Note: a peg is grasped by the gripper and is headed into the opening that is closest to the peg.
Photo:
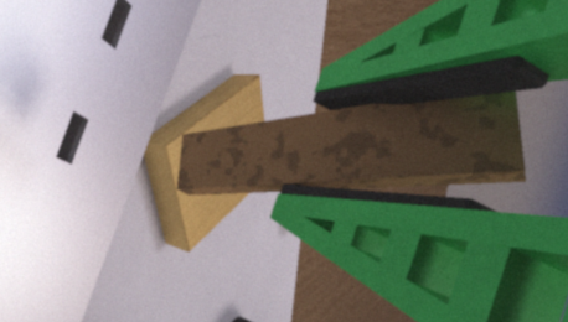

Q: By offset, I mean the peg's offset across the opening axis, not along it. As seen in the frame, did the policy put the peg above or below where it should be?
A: Below
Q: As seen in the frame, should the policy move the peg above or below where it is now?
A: Above
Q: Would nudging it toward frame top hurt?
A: No
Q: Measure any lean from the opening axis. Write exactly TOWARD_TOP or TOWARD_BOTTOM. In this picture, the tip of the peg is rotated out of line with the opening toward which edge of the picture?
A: TOWARD_BOTTOM
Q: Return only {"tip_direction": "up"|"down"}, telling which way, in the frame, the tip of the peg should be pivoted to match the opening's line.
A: {"tip_direction": "up"}
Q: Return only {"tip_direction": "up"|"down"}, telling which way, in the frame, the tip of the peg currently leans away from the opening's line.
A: {"tip_direction": "down"}
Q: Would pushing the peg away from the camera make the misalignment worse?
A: Yes
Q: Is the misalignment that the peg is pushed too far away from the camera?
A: Yes
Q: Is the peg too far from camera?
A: Yes
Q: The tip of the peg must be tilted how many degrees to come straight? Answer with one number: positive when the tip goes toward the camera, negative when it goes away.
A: -4°
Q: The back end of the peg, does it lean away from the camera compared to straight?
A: Yes
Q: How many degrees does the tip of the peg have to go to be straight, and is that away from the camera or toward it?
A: 4°, away from the camera
